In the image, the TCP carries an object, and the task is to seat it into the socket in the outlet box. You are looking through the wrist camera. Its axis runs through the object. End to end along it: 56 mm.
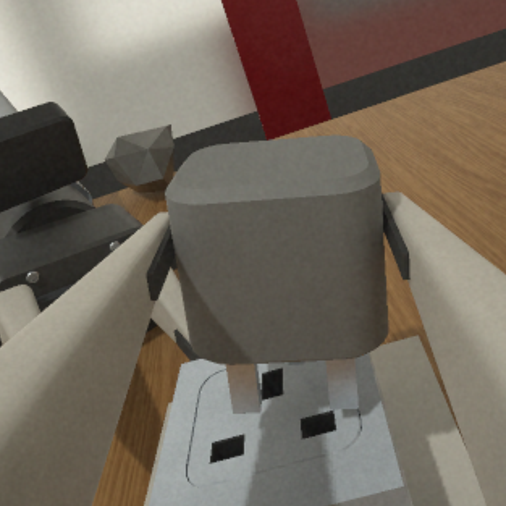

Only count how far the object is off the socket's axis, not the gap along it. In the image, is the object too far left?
No
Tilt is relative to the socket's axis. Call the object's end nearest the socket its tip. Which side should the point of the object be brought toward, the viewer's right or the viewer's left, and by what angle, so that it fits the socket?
The viewer's right, 11°
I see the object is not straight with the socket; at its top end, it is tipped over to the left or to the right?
It is tipped to the right.
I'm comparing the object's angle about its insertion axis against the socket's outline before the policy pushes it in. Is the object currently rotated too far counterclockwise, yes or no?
No.
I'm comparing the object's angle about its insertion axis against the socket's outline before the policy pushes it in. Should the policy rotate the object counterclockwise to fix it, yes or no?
Yes.
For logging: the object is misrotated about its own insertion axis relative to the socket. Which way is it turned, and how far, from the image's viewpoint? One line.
clockwise 4 degrees
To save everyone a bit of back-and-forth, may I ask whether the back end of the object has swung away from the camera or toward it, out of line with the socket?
Toward
